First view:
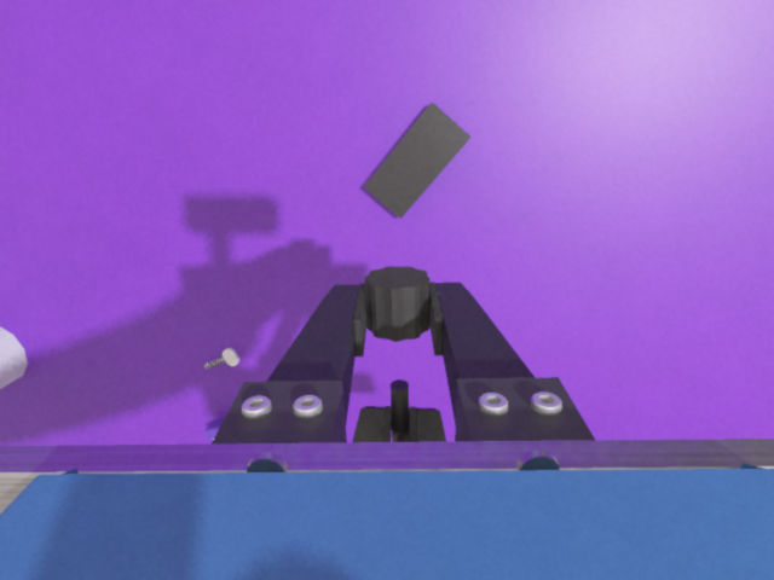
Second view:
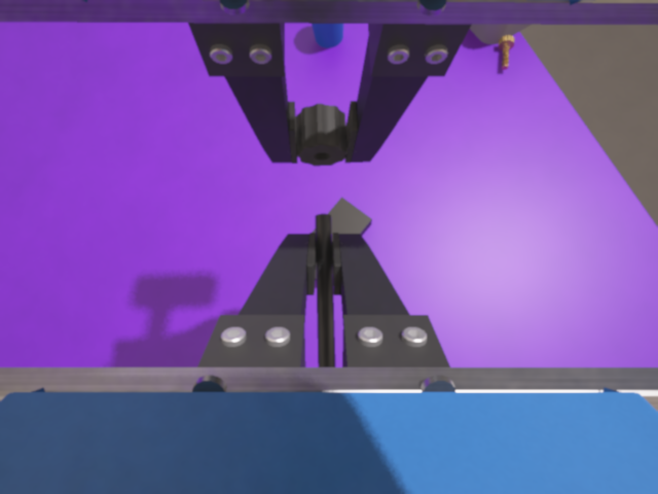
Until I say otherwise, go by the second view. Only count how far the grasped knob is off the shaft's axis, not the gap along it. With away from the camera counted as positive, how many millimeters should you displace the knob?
2.7 mm
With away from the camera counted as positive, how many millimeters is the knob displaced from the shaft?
-2.7 mm
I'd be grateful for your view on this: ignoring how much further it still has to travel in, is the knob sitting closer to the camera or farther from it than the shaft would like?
closer
